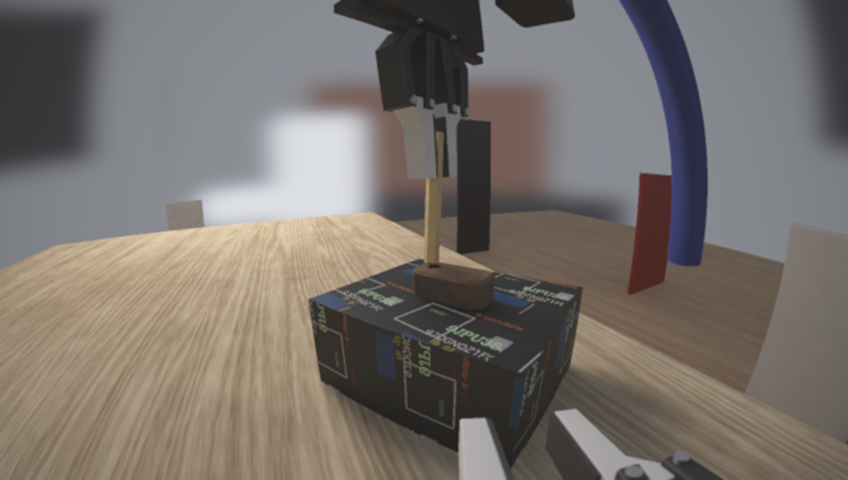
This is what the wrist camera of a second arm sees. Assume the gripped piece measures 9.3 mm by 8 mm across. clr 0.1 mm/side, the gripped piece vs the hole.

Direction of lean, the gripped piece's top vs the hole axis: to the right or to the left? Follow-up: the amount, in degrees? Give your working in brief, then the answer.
Bottom at [431, 262]
30 mm back along its center line: [433, 212]
If it were straight, that would be at [431, 212]
The difference has a component of 2.1 px to the right
At about 1.71 px/mm, that's 2.1 / 1.71 = 1.2 mm
Its top leans asin(1.2 / 30) = 2° that way, so its bottom points to the left
Answer: right, 2°
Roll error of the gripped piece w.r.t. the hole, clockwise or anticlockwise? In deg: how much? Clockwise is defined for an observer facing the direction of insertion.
Can't tell exactly from this view: probably between 19° clockwise and 11° anticlockwise. I'd look again from closer, or from another side.
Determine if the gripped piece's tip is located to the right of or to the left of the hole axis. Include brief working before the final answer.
Bottom at [431, 262], hole at [434, 266]
Gap along the axis ≈ 1.5 mm
Pushed straight in, it lands at [431, 265]
Its miss has a component of 3.1 px to the left
Scale that way ≈ 1.68 px/mm
Offset = 3.1 / 1.68 = 1.8 mm
Answer: left
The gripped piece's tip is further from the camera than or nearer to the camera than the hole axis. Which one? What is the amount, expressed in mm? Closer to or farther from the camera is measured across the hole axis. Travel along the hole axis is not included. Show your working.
Bottom at [431, 262], hole at [434, 266]
Gap along the axis ≈ 1.5 mm
Pushed straight in, it lands at [431, 265]
Its miss has a component of 1.3 px further from the camera
Scale that way ≈ 0.48 px/mm
Offset = 1.3 / 0.48 = 2.7 mm
Answer: further, 2.7 mm
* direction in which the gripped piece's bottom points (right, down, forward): [-0.03, 0.99, 0.15]
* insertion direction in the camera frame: [0.01, 0.98, 0.22]
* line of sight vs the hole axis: 73°
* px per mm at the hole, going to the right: 1.7
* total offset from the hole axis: 3.3 mm
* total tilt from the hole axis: 5°
